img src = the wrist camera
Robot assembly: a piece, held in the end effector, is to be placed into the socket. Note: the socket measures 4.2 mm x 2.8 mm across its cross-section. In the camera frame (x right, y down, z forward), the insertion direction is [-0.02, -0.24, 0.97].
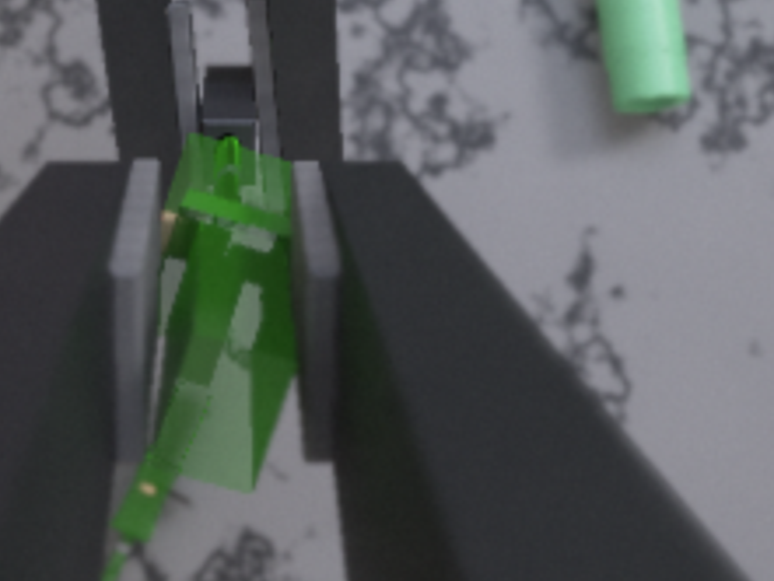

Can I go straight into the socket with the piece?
No. Turn the piece 17 deg counterclockwise, as seen from its rear end. Then slide it straight in.

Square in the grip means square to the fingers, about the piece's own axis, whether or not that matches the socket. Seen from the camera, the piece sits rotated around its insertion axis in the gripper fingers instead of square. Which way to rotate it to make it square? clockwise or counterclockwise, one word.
counterclockwise

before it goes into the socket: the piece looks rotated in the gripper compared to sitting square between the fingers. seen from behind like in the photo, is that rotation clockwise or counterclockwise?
clockwise

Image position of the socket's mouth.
(228, 153)

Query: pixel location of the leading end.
(227, 153)

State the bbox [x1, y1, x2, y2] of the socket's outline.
[213, 133, 242, 174]

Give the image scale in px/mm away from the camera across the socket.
9.8

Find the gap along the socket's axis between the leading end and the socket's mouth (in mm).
0.2

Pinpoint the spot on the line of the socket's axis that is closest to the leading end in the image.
(228, 154)

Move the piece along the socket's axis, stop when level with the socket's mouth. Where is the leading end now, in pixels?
(227, 153)
